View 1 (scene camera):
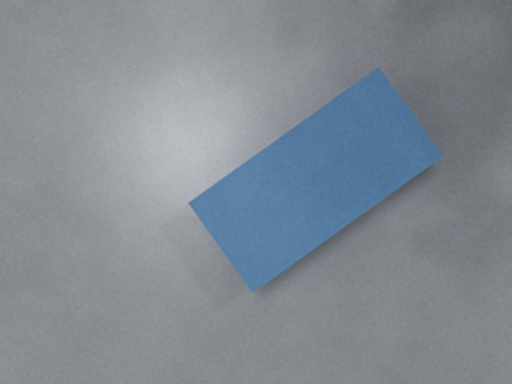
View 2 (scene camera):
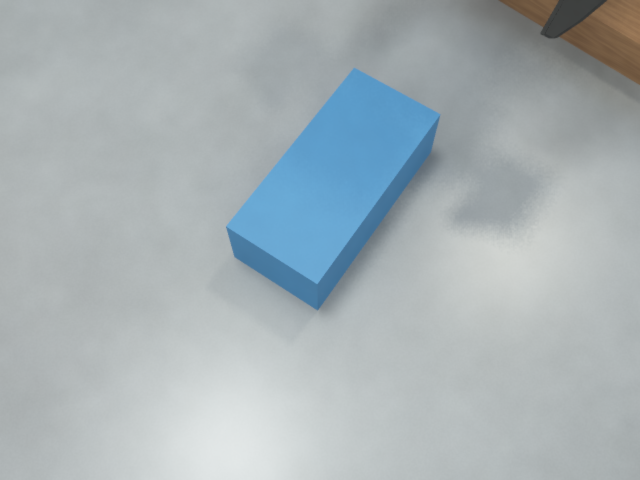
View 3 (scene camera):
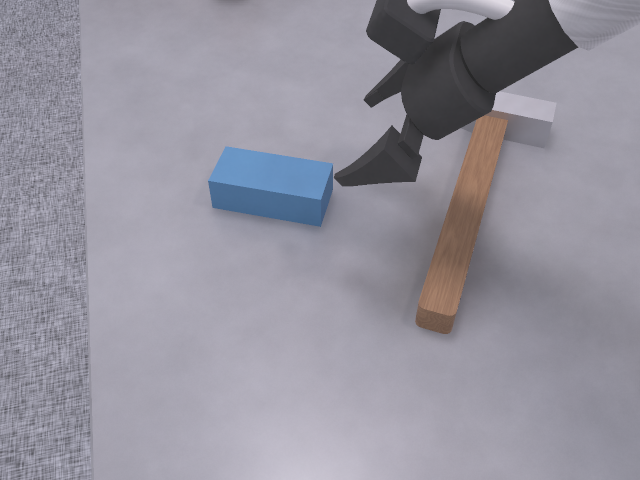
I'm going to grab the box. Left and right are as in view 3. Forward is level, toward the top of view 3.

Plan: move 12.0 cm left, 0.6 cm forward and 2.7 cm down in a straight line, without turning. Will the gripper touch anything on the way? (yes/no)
no
